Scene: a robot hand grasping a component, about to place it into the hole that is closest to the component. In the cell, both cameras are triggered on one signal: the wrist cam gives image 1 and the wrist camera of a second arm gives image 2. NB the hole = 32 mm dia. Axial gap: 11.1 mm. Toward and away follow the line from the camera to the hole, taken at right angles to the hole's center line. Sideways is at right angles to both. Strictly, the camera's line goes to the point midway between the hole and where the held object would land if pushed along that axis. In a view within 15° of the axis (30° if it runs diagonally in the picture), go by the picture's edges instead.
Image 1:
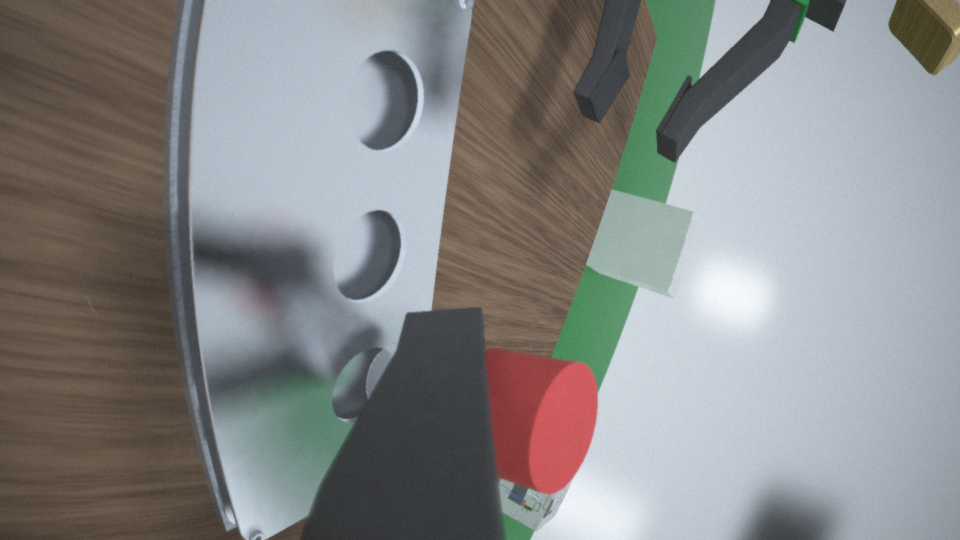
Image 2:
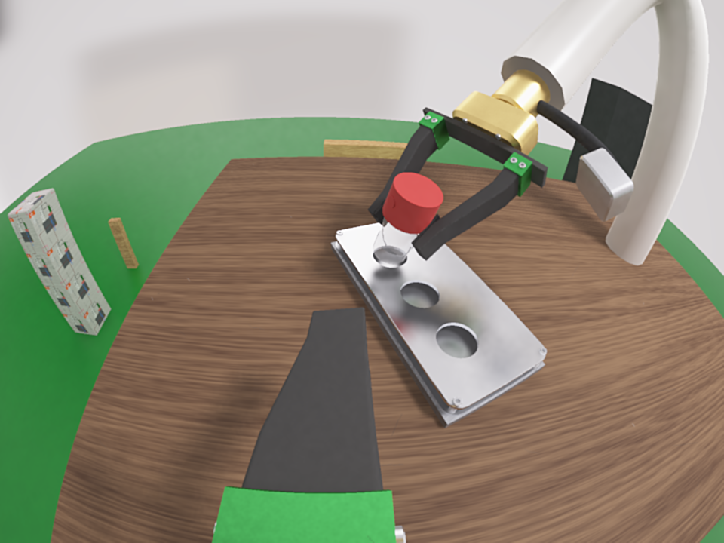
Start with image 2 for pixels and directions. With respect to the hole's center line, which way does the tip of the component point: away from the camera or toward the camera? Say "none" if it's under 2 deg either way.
away
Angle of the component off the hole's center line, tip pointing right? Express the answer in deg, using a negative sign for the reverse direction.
-12
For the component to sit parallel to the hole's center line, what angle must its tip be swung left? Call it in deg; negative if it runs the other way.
-12
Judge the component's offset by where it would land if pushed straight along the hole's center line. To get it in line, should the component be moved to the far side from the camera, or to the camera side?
To the far side from the camera, 8 mm.
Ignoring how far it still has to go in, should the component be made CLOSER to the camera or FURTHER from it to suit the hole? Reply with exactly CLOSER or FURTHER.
FURTHER
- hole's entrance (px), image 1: (365, 386)
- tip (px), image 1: (397, 380)
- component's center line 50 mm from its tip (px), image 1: (507, 413)
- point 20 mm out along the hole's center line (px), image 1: (402, 411)
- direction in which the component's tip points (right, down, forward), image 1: [-0.77, -0.04, 0.64]
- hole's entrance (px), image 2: (390, 255)
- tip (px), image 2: (389, 251)
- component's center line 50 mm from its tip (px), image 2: (409, 209)
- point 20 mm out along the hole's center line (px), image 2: (392, 237)
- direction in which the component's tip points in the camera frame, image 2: [-0.24, 0.58, 0.78]
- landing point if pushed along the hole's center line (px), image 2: (387, 261)
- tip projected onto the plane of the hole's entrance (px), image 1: (376, 367)
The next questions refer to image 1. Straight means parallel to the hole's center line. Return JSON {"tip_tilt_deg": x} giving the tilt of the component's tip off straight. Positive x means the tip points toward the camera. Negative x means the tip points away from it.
{"tip_tilt_deg": -14}
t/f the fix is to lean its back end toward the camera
false
